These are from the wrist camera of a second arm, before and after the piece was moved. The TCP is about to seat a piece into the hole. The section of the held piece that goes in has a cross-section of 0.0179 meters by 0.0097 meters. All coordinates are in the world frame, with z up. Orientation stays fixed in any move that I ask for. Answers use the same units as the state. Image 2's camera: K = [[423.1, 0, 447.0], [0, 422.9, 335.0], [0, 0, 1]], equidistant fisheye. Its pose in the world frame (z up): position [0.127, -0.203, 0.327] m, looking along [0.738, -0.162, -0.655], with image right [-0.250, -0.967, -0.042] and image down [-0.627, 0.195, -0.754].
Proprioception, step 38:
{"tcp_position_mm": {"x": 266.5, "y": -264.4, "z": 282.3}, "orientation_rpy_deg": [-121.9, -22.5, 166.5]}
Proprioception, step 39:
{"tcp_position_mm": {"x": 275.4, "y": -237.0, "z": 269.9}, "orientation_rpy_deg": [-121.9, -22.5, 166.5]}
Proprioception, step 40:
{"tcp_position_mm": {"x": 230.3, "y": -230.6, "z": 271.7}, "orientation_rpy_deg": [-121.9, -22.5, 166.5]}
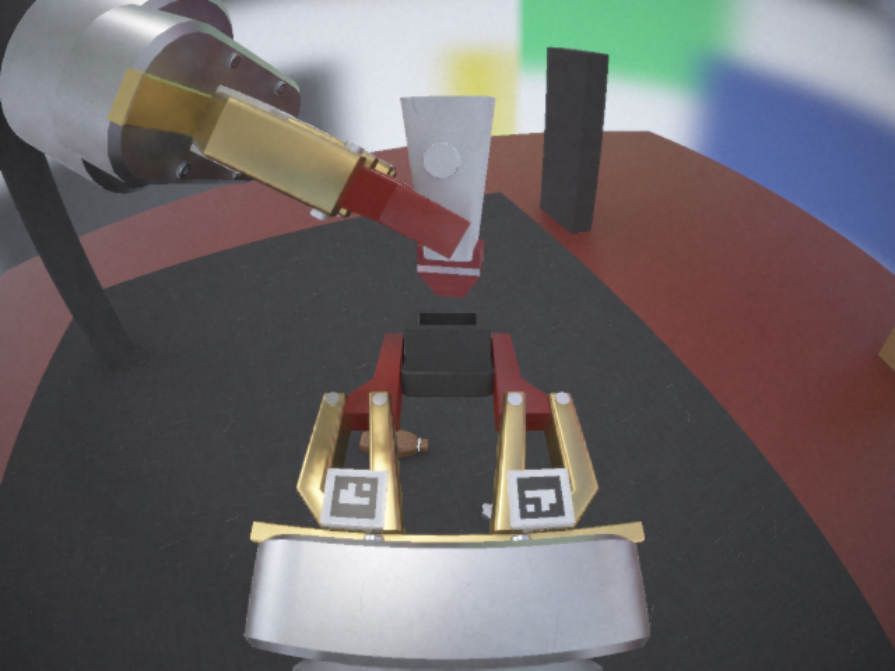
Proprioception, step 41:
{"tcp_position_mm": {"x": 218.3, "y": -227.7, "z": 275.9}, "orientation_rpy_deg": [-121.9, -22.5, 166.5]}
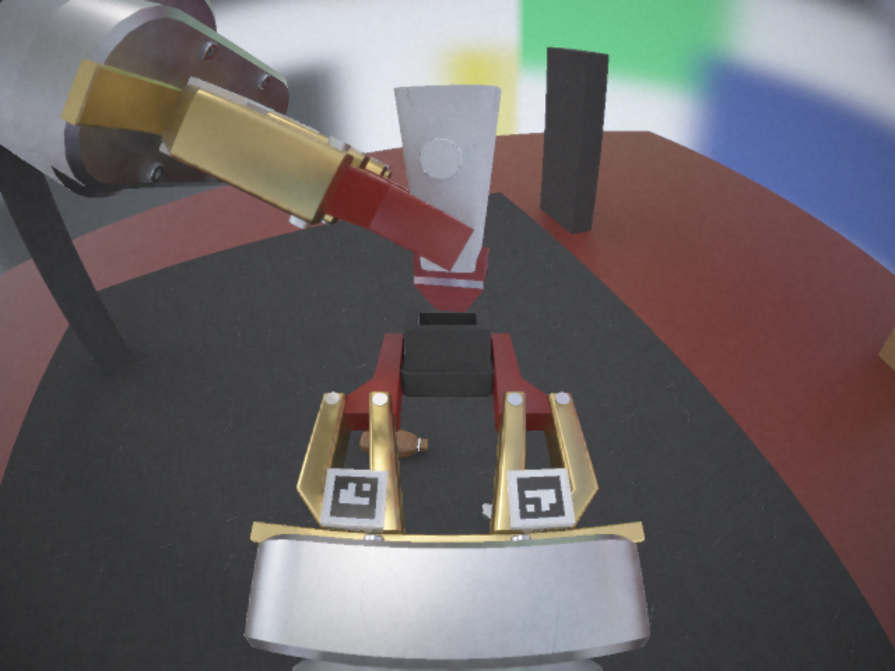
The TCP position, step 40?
{"x": 230.3, "y": -230.6, "z": 271.7}
